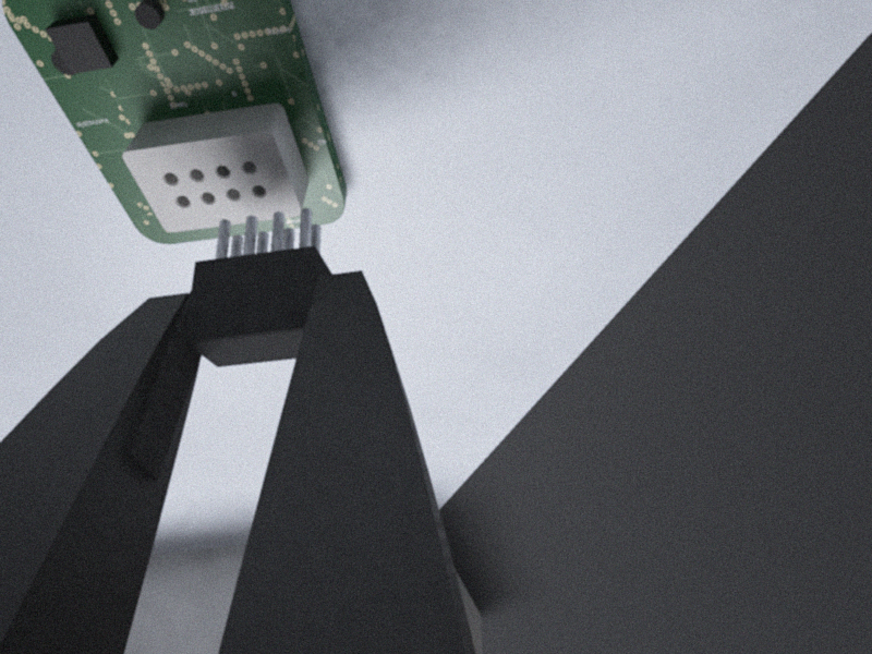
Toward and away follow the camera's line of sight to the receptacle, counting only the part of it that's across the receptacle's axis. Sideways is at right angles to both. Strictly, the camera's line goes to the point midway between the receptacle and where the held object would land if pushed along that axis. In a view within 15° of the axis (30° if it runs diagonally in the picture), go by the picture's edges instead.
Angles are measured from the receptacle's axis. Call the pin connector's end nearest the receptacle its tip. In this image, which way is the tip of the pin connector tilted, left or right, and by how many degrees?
Left, 11 degrees

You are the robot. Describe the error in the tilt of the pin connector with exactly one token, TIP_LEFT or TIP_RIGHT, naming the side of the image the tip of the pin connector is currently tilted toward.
TIP_LEFT

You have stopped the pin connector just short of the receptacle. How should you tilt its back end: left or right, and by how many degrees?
Left, 11°

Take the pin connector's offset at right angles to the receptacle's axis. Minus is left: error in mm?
11.5 mm

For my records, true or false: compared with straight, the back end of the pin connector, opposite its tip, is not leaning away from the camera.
False

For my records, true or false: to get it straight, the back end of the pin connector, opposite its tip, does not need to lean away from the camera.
True

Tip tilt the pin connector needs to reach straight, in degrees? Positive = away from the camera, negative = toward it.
+15°
